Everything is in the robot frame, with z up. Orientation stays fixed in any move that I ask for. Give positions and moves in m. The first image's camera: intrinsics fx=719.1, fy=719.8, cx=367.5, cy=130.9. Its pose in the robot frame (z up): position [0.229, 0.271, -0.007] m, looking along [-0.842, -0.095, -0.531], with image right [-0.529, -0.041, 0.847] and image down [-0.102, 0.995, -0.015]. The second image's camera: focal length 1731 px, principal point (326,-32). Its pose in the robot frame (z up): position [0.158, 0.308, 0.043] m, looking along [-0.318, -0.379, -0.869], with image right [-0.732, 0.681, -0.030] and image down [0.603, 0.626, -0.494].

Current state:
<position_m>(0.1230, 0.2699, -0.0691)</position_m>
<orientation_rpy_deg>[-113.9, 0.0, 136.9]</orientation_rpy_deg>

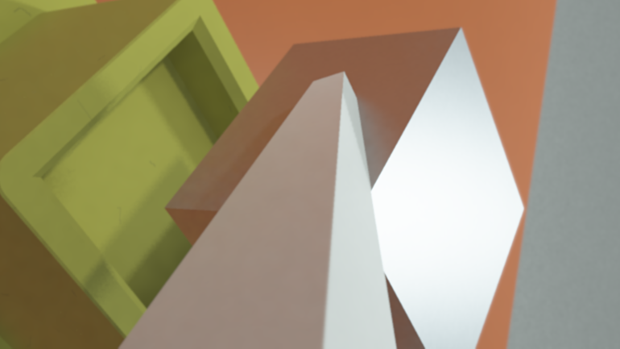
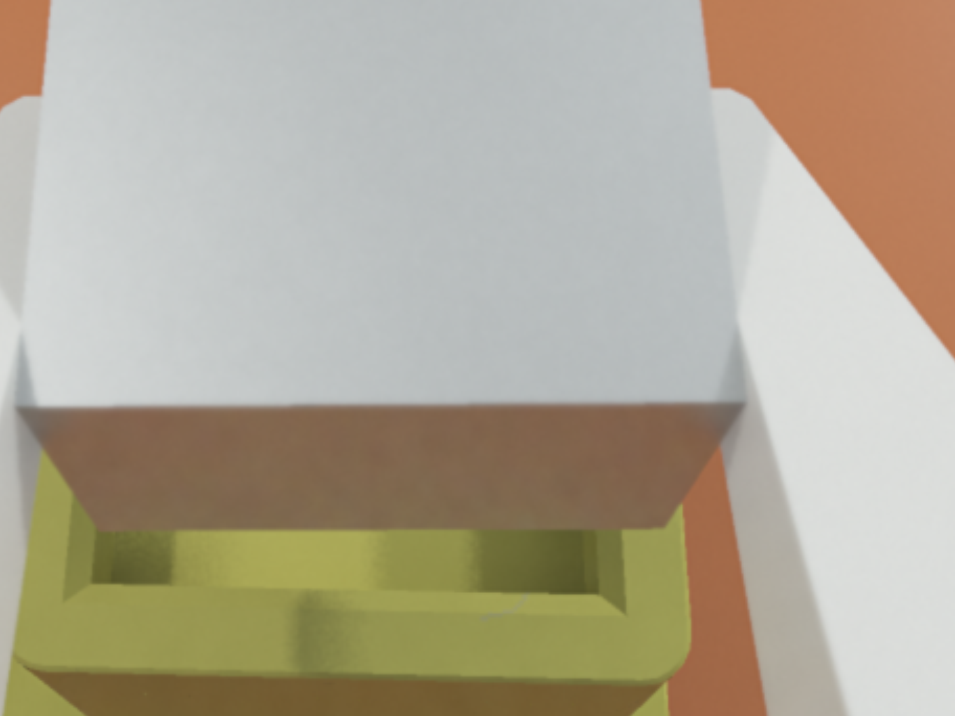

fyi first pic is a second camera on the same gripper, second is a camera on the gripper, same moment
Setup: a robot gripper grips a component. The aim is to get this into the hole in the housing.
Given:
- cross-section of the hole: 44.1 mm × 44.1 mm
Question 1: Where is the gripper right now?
(0.1230, 0.2699, -0.0691)

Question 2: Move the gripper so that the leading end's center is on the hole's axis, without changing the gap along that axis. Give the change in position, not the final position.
(0.0008, -0.0032, 0.0000)

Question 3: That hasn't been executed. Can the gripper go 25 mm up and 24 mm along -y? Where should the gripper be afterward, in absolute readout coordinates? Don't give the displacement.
(0.1230, 0.2459, -0.0441)

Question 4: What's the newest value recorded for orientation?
[-113.9, 0.0, 136.9]
